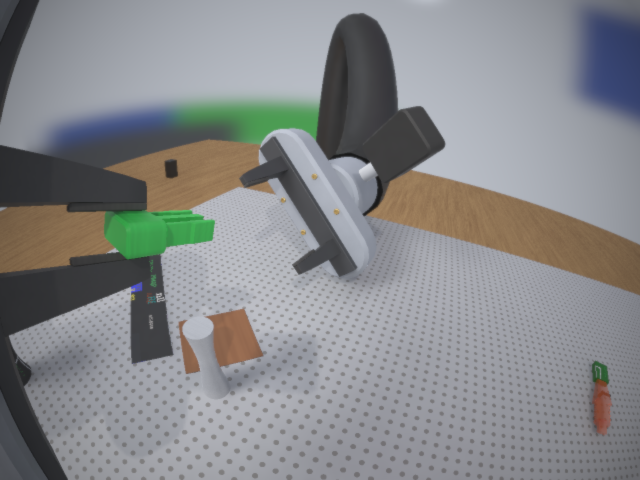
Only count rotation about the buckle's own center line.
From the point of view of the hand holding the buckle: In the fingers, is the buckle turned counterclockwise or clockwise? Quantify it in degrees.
Clockwise, 18°
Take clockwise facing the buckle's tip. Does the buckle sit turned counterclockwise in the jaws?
Yes
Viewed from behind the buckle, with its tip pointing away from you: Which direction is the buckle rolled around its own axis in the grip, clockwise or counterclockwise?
Clockwise
